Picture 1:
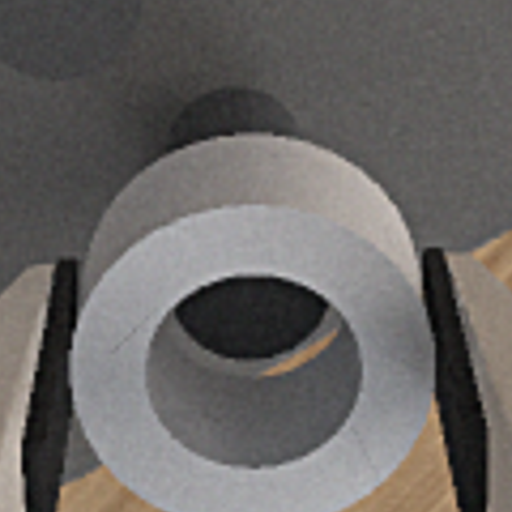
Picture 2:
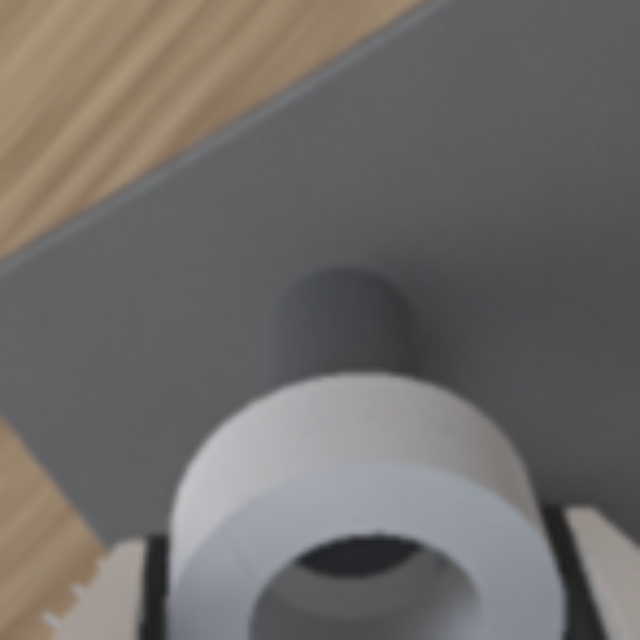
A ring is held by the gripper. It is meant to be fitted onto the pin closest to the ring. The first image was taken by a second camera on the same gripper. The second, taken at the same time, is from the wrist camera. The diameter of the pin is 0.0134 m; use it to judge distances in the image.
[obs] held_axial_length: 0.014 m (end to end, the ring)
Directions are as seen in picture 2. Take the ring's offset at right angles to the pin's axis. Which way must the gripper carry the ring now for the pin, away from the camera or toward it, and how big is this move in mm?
Toward the camera, 0.8 mm.
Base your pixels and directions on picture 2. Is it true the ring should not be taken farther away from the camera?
Yes
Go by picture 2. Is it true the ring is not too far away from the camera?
No
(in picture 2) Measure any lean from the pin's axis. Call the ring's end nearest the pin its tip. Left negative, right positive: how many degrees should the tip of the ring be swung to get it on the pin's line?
2°
